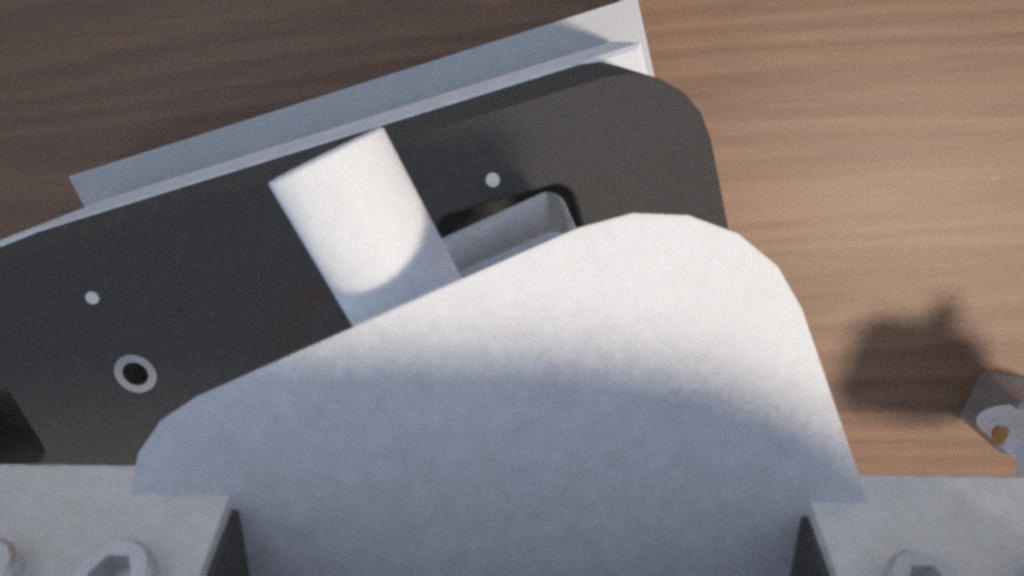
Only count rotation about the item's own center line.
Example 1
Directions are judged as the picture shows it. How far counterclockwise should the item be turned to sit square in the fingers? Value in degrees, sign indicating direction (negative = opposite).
-25

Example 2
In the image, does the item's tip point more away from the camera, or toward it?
away

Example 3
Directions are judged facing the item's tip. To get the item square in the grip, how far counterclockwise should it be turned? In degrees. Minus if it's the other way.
25
